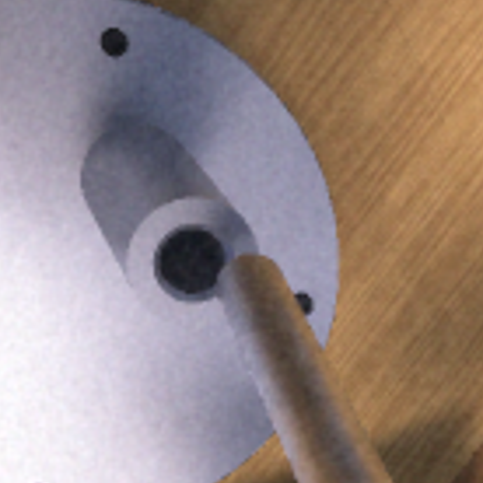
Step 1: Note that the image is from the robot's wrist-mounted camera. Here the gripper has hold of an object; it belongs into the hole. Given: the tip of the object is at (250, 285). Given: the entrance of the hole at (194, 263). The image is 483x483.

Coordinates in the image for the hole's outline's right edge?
(227, 259)
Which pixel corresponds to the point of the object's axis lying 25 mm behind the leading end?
(288, 364)
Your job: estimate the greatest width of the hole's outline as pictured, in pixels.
68
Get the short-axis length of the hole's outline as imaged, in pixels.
65
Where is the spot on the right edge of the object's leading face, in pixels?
(283, 281)
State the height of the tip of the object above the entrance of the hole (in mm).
12
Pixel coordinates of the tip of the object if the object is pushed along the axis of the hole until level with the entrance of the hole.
(231, 260)
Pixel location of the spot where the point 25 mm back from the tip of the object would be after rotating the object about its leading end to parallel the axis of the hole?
(294, 344)
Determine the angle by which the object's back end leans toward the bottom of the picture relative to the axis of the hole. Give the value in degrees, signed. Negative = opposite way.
6
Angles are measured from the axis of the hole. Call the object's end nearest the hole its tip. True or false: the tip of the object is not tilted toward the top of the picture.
False
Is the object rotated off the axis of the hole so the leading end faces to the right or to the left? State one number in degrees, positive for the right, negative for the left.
2
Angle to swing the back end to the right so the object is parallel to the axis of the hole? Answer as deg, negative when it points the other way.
2
